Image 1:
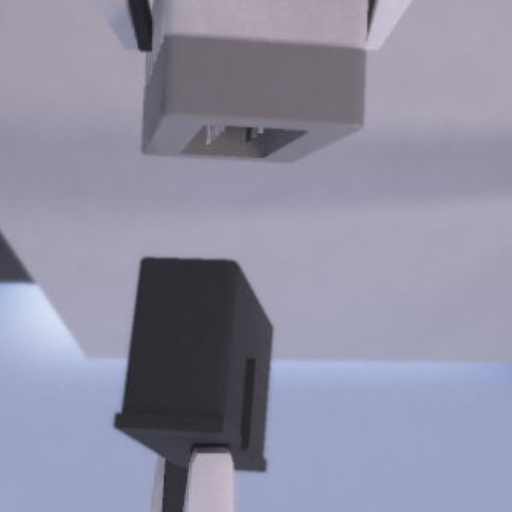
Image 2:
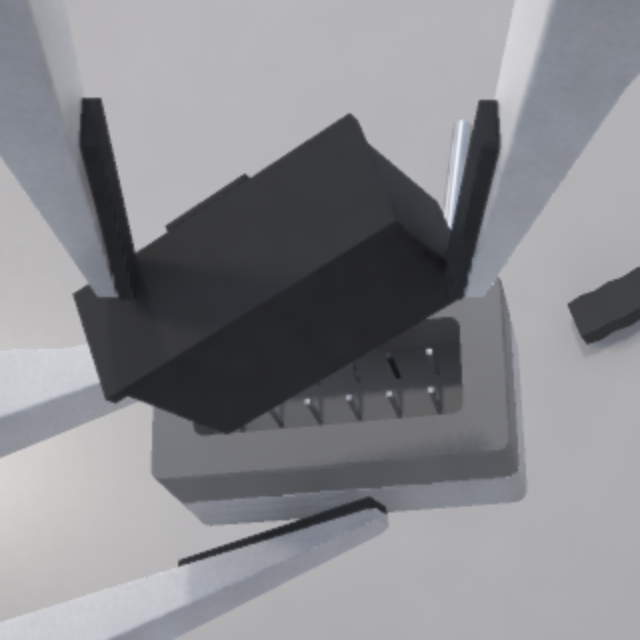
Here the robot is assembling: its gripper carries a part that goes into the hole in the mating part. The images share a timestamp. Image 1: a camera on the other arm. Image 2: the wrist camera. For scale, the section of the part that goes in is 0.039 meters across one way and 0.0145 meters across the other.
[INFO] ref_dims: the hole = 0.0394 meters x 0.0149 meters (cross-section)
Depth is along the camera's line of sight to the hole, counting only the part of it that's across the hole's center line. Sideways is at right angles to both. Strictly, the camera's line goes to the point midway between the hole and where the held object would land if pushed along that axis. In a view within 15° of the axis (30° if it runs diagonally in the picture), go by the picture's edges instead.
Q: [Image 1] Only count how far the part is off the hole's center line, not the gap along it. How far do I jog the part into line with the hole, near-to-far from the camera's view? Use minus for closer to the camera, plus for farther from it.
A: -5.3 mm

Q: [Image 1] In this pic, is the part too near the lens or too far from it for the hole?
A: Too far

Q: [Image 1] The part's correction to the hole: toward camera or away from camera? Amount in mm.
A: Toward camera, 5.3 mm.

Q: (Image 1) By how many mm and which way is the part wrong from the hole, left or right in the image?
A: 2.9 mm left

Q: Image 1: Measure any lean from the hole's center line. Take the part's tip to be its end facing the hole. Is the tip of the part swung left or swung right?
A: It's swung right.

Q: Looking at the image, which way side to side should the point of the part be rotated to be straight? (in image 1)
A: Left

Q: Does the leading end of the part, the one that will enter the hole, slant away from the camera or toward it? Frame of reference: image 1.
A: away

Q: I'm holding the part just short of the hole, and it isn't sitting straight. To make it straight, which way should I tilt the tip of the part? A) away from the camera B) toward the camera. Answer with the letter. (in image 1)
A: B
